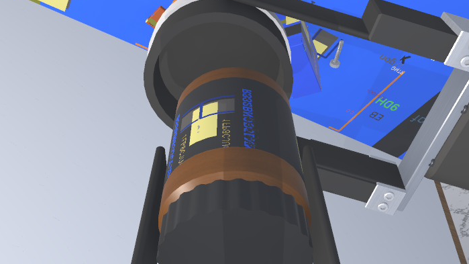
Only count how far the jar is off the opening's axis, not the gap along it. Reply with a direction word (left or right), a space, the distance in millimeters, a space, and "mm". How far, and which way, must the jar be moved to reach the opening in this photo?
left 7.3 mm
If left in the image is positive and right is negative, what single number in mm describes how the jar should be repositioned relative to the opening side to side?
+7.3 mm
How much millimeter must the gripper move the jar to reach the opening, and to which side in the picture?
7.3 mm to the left
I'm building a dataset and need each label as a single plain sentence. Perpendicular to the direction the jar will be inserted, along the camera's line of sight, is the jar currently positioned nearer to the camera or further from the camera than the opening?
It is positioned further from the camera.
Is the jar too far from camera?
Yes
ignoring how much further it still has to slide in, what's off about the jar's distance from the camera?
it's too far
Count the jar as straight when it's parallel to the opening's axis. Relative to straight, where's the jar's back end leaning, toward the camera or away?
It's leaning away from the camera.
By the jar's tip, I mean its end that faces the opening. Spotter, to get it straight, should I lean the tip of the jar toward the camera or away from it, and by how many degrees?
Away from the camera, 4°
